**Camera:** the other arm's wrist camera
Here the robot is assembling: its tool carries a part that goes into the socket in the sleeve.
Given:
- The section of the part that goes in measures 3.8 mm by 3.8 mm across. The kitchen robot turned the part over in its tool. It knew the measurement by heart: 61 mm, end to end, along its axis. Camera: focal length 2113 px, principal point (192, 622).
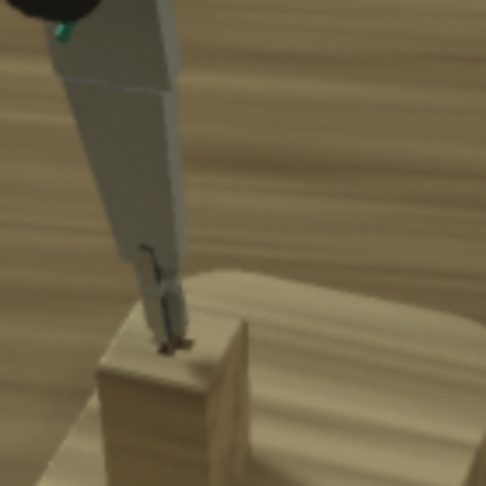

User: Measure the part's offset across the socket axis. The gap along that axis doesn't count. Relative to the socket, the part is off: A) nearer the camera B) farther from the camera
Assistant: A
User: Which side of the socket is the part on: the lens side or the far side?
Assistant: the lens side
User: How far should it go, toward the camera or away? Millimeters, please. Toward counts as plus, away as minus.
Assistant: -1.0 mm
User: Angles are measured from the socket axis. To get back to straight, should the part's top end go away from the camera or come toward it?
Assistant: Away
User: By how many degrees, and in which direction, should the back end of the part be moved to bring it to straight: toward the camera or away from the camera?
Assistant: 13°, away from the camera
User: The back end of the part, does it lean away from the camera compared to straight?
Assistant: No
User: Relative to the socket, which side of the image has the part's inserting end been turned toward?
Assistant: Right
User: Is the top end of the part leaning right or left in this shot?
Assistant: Left.
